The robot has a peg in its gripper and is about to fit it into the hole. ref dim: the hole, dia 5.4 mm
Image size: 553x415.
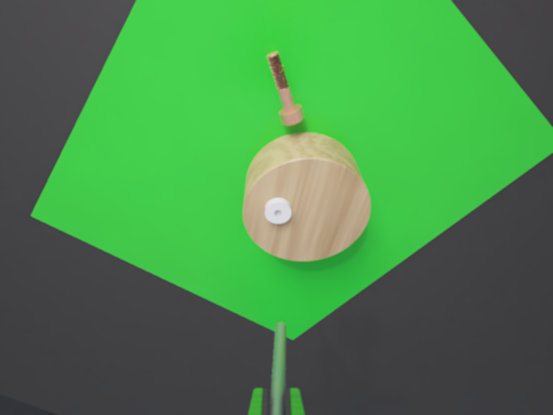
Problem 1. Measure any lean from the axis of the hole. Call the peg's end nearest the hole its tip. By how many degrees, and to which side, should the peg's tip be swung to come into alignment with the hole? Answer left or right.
3 degrees, left
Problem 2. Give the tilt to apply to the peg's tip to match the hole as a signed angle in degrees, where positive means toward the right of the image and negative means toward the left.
-3°
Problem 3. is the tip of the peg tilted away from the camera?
yes
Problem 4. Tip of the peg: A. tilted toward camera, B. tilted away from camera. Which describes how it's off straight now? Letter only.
B
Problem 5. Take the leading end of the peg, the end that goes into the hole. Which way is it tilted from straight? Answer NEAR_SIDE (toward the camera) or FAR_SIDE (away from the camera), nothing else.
FAR_SIDE
